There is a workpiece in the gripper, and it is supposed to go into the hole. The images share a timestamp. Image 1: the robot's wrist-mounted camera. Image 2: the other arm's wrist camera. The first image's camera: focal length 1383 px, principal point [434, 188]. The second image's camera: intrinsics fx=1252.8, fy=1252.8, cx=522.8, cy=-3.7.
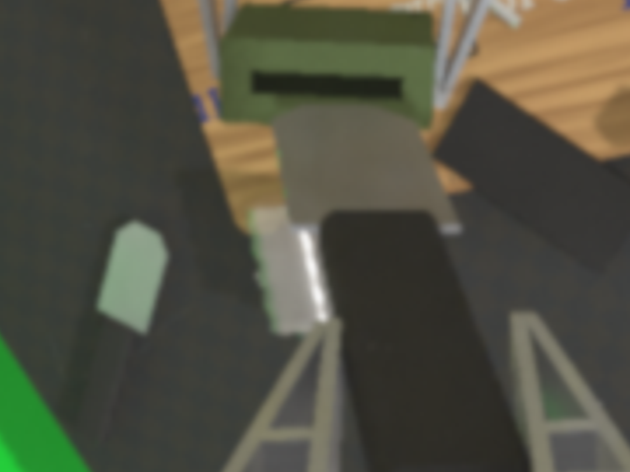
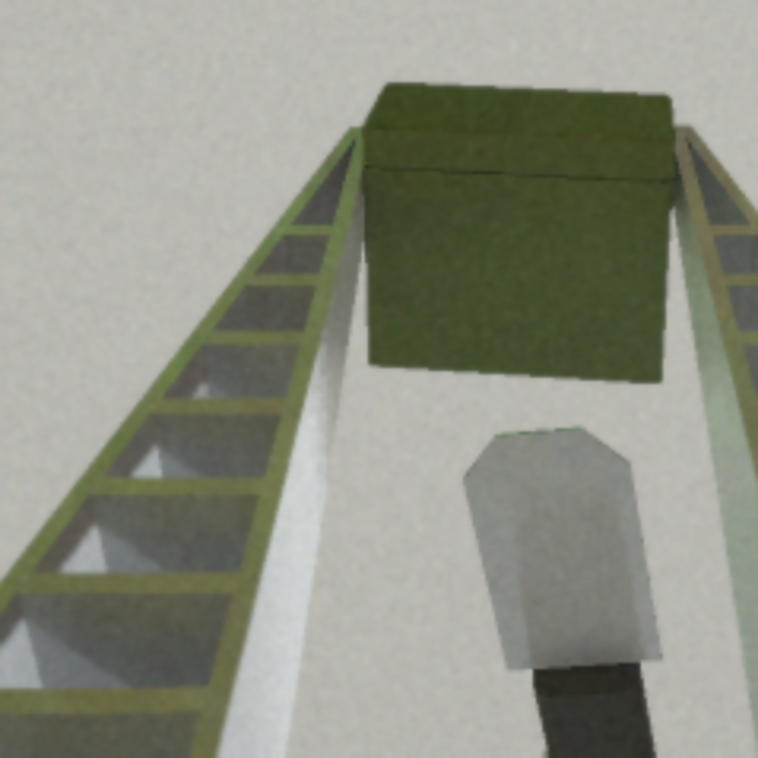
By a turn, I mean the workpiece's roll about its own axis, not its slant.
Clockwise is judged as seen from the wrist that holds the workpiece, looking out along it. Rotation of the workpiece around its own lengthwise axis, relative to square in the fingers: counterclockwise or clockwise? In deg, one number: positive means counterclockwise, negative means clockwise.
-6
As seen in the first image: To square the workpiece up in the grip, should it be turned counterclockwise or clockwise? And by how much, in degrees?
6° counterclockwise
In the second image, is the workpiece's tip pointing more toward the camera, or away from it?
Toward
